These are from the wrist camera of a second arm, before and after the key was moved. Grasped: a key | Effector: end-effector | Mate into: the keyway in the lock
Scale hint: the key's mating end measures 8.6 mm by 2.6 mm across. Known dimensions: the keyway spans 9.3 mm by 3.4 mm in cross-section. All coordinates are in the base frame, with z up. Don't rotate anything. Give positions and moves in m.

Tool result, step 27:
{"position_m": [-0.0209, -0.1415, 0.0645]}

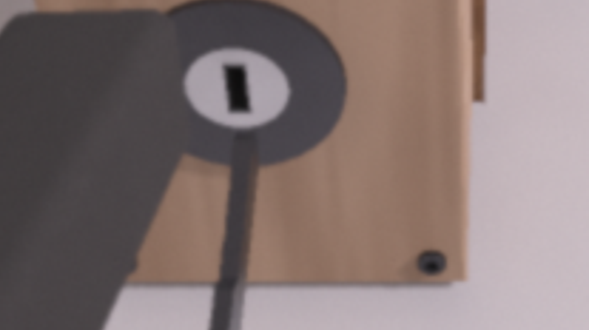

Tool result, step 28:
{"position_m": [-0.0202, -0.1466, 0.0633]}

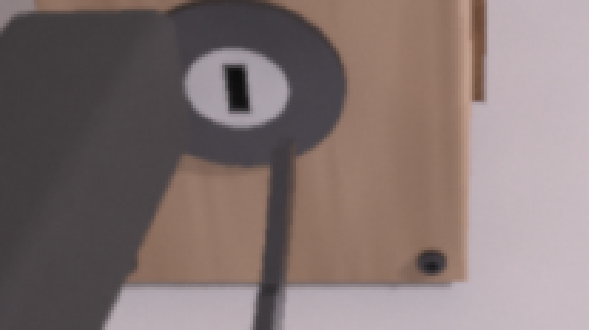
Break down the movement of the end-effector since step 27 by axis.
[0.0007, -0.0051, -0.0012]

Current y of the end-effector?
-0.1466 m
